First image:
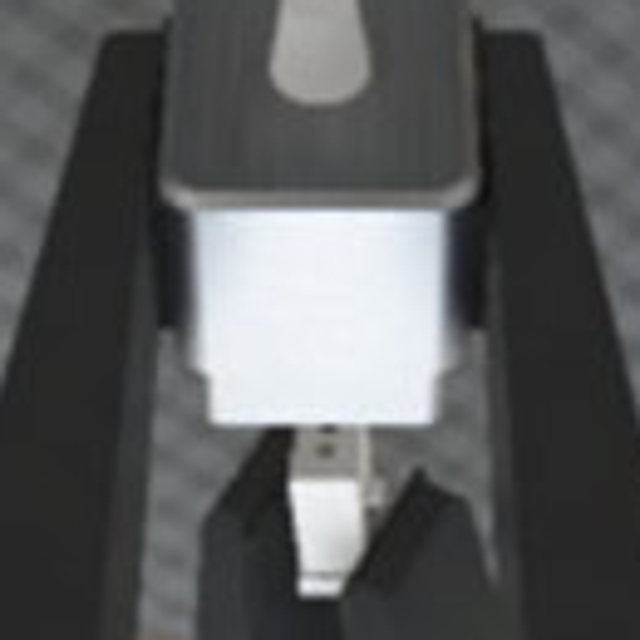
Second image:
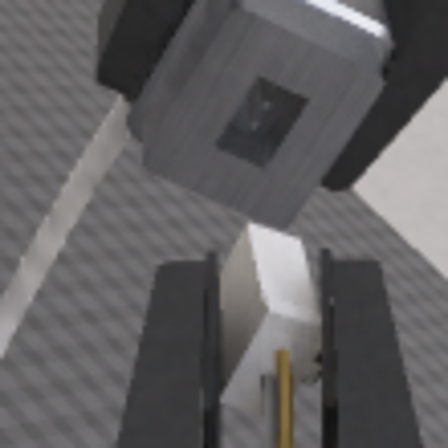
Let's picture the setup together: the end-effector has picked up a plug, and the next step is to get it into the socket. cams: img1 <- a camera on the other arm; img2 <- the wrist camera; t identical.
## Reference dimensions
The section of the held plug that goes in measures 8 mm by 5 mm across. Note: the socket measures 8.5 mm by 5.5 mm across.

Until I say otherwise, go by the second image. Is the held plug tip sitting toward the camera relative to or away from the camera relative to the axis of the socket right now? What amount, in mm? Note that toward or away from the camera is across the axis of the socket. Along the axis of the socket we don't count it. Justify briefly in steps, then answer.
The second image: tip at (253, 265), socket at (261, 123)
The first image: tip at (327, 437), socket at (324, 310)
Let g be the gap along the axis, d the offset away from the second image's camera, and s the offset to the right in the second image
s ≈ -1.6 mm
In the second image it looks 12.0 mm out along the axis: 0.5 g + 0.86 d + 0.01 s = 12.0
In the first image it looks 9.8 mm out along the axis: 0.62 g - 0.65 d + 0.44 s = 9.8
Solving: g = 19.6 mm, d = 2.6 mm
=> away, 2.6 mm
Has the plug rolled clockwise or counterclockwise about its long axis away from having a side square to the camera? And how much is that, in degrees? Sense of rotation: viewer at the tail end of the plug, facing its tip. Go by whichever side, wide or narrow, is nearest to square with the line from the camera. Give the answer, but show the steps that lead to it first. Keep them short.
Across its tip, its midline runs from (227, 257) to (280, 274)
Square to the camera, that would run from (225, 271) to (282, 259)
So it's rolled about 35° clockwise
=> clockwise, 35°
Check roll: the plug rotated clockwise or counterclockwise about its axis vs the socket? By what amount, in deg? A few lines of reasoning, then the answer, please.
Across its tip, its midline runs from (227, 257) to (280, 274)
Matched to the socket, that would run from (228, 255) to (279, 275)
So it's rolled about 4° counterclockwise
=> counterclockwise, 4°
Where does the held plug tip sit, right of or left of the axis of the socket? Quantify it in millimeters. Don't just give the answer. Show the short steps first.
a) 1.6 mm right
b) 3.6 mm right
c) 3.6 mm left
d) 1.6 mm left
Tip at (253, 265), socket at (261, 123)
Gap along the axis ≈ 19.5 mm
Pushed straight in, it lands at (246, 148)
Its miss has a component of 17.1 px left
Scale that way ≈ 10.72 px/mm
Offset = 17.1 / 10.72 = 1.6 mm
=> d
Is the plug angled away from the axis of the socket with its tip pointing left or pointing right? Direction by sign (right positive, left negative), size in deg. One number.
-5
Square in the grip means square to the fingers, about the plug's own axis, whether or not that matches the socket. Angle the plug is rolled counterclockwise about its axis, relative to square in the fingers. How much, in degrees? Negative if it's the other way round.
-27
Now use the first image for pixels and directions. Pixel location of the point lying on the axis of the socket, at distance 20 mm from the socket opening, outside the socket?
(326, 474)
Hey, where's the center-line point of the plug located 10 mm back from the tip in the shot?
(336, 514)
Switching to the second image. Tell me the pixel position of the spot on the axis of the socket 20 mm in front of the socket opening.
(271, 243)
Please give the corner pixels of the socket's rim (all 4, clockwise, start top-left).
(258, 75), (310, 100), (264, 169), (213, 146)
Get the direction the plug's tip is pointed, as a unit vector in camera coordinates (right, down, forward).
[-0.12, -0.57, 0.81]
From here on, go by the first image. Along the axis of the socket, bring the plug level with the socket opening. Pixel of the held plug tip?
(324, 276)
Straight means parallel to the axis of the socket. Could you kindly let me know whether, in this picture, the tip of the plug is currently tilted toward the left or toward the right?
The tip is tilted toward the left.
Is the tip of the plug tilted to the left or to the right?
The tip is tilted to the left.
